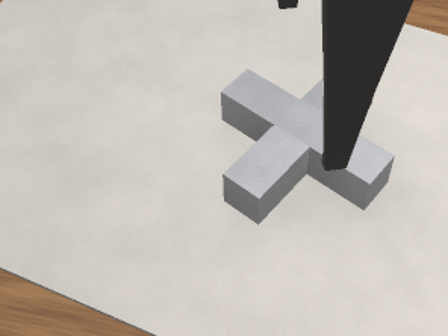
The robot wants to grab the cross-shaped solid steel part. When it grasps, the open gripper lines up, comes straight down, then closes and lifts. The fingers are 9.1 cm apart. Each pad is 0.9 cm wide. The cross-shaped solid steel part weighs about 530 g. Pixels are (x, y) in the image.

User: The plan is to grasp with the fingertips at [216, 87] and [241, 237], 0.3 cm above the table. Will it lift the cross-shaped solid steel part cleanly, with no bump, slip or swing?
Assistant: No.
